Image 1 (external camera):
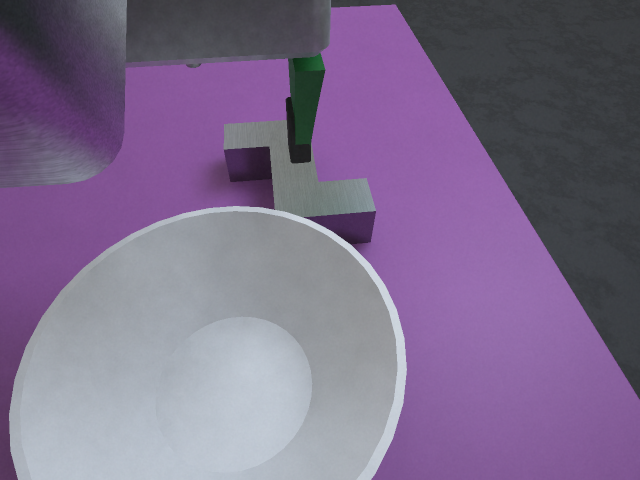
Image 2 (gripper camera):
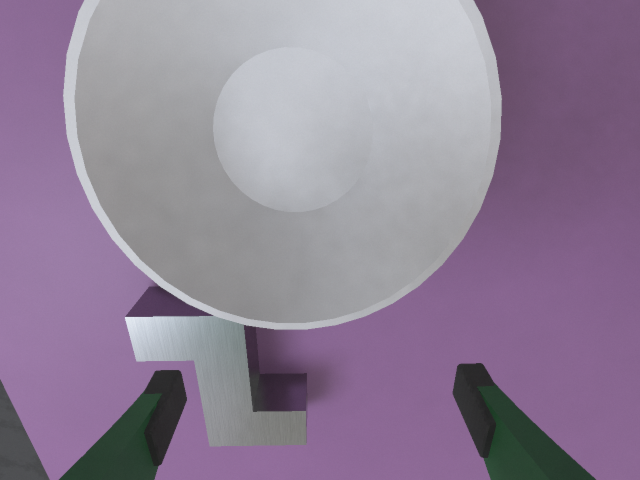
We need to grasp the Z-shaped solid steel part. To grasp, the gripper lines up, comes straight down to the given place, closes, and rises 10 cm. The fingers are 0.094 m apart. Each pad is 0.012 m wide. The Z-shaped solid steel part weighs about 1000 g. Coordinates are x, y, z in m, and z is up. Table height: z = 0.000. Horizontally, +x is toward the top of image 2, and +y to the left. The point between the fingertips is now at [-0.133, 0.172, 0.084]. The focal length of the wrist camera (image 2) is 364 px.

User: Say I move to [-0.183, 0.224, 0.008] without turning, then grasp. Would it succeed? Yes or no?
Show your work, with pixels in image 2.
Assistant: Open fingertips: [151, 352] and [309, 348]
Their height above the table: 0.008 m
Way in: clear.
The fingers overlap it by 0.021 m from their tips.
Width at the pads: 0.028 m
Once gripped, the pads press on it head-on.
Weight: about 1000 g
Center of mass: [230, 367], 0.007 m horizontally from the middle of where it's gripped
The pads can hold that.
Answer: Yes
